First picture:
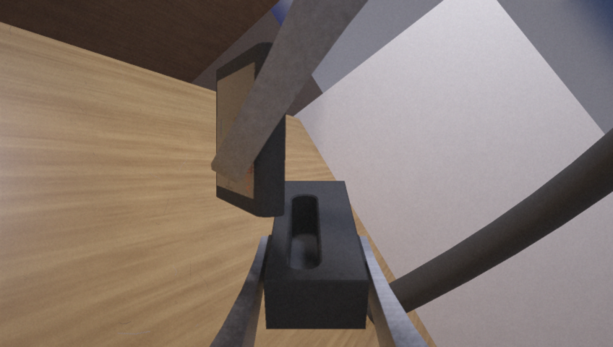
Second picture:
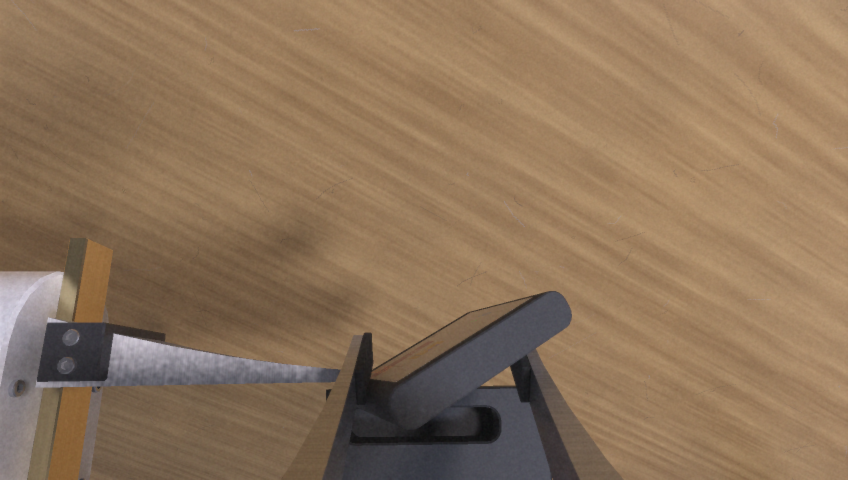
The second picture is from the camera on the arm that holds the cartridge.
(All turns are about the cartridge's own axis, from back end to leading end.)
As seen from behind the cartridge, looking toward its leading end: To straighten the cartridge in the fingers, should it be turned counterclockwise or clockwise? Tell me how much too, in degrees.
29° clockwise

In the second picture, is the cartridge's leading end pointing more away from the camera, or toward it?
away

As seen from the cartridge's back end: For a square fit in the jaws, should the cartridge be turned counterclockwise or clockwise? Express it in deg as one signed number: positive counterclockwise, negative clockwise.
-29
